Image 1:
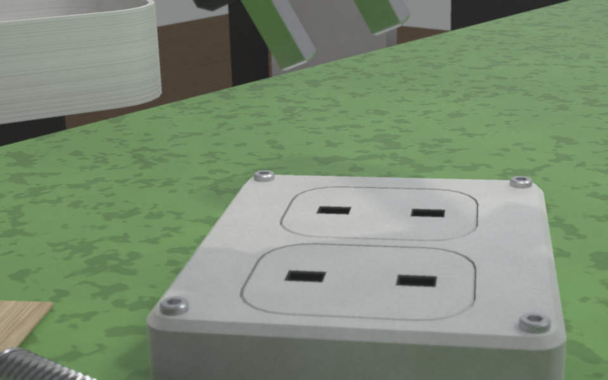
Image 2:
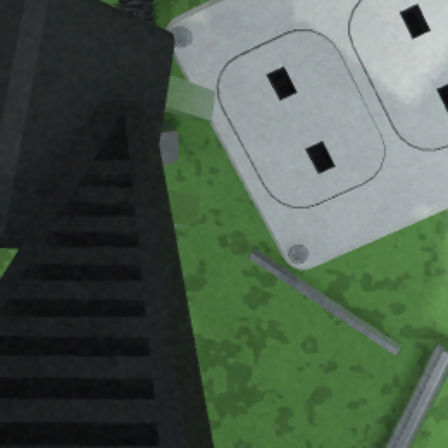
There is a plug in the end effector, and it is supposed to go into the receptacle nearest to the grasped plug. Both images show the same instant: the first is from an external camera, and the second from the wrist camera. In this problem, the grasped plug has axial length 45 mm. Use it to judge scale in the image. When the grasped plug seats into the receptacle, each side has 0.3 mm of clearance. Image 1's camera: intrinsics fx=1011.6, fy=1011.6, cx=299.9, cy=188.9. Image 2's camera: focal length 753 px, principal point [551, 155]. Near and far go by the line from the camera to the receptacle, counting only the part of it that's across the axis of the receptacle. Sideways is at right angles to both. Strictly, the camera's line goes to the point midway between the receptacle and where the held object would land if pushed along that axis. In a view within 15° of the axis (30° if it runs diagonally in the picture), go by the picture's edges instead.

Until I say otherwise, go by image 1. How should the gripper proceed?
Swing the plug's tail end 27.6° to the right and 2.8° further from the camera, pivoting on its leading end. Roll it 24.4° anticlockwise, as seen from its tail end. Move the plug 2.3 mm to the right and 4.5 mm further from the camera. Then push it straight in.
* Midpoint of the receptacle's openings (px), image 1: [360, 278]
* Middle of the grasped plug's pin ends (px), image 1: [344, 45]
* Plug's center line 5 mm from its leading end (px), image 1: [331, 21]
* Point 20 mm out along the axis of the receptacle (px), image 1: [359, 181]
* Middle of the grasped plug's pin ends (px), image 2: [200, 158]
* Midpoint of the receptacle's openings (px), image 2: [301, 121]
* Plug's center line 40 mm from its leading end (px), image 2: [14, 112]
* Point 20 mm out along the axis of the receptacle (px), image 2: [273, 133]
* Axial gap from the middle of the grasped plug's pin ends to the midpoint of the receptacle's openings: 47.1 mm
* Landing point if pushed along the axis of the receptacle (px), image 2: [282, 122]
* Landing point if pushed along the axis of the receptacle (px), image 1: [348, 287]
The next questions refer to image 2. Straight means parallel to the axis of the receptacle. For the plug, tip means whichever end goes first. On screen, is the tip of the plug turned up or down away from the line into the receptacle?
down
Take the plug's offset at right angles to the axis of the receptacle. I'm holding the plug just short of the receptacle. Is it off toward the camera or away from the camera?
It's off away from the camera.
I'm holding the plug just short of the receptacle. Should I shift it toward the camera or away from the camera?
I should shift it toward the camera.
